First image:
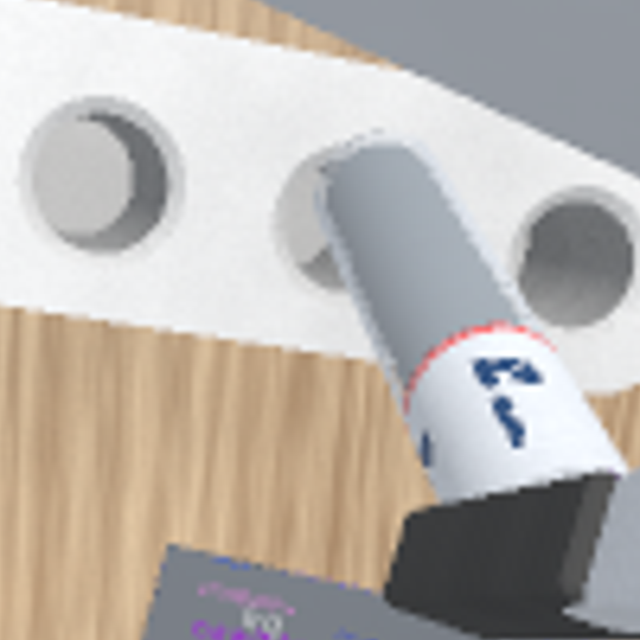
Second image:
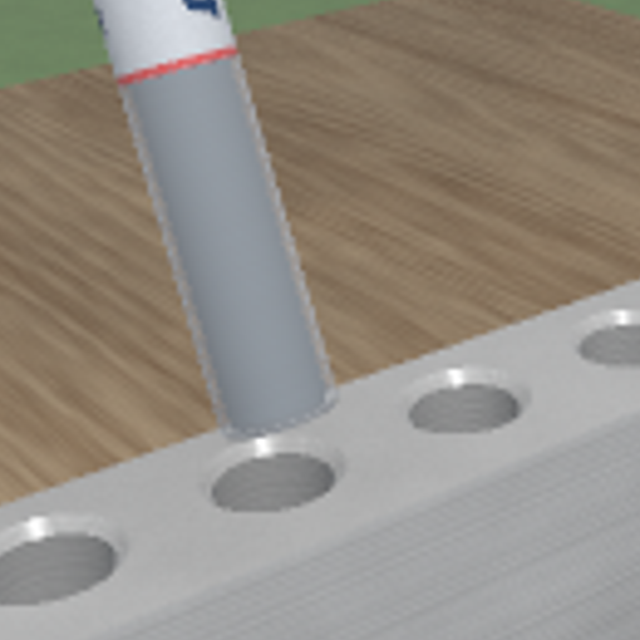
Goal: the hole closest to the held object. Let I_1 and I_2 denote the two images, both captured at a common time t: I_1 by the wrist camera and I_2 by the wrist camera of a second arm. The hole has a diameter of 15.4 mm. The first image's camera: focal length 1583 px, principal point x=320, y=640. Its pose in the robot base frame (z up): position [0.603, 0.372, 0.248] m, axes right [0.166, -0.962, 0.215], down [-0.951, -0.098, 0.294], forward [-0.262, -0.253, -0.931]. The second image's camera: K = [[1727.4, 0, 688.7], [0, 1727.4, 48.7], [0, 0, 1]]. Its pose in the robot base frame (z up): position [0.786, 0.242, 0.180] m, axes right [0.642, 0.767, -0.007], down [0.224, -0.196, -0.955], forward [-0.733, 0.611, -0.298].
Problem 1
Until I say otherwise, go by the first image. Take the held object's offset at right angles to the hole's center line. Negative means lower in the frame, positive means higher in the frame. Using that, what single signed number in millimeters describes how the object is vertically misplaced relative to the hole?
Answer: +4.3 mm
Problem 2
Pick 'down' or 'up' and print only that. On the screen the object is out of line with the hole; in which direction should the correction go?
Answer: down
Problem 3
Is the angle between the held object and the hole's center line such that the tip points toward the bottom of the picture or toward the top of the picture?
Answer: up
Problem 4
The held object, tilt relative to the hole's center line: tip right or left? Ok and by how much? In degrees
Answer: 1° right
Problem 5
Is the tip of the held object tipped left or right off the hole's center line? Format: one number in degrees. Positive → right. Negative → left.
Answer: +1
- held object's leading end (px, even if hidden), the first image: x=377, y=191
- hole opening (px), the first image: x=351, y=227
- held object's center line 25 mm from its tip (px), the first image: x=430, y=293
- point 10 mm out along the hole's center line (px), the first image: x=372, y=231
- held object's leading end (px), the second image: x=282, y=421
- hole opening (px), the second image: x=272, y=472
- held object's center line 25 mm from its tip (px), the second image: x=226, y=230
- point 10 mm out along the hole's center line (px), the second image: x=266, y=403
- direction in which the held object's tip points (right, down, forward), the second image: [0.27, 0.96, 0.04]
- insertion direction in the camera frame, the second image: [0.01, 0.95, 0.30]
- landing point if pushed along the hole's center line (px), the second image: x=288, y=486
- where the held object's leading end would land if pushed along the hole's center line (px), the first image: x=358, y=189
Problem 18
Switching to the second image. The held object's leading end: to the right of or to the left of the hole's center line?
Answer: right
